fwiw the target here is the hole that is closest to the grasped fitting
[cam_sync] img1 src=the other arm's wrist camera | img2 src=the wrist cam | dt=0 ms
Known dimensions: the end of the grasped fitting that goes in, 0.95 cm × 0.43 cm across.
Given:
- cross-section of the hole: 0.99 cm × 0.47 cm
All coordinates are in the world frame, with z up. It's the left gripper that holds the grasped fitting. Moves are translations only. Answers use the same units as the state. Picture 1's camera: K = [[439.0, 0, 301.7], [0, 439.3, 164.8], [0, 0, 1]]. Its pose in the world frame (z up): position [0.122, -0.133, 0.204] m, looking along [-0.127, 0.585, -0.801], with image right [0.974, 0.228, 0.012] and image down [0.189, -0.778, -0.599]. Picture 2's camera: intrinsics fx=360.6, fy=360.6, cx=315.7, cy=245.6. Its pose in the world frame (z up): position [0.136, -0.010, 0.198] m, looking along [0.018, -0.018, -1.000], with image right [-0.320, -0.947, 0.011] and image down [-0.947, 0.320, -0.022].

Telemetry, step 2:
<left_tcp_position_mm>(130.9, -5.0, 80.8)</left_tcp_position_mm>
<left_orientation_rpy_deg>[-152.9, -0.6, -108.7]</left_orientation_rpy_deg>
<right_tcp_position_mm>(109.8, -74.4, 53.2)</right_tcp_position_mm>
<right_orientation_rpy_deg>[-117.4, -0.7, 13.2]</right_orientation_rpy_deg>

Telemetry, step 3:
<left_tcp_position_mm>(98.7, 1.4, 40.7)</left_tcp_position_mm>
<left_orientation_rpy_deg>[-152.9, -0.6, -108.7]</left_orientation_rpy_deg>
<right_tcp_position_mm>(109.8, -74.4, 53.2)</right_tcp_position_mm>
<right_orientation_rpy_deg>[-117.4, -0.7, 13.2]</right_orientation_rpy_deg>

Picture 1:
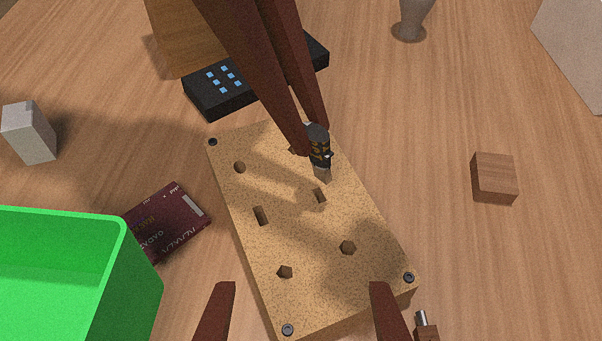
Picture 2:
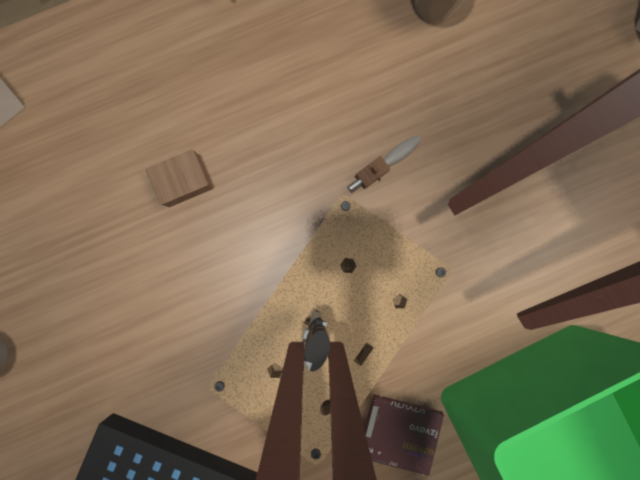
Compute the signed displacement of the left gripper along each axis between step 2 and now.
(-32.2, 6.4, -40.1)
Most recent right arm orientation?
[-117.4, -0.7, 13.2]
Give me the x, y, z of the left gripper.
(98.7, 1.4, 40.7)
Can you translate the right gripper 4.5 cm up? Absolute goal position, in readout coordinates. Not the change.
(109.8, -74.4, 98.2)
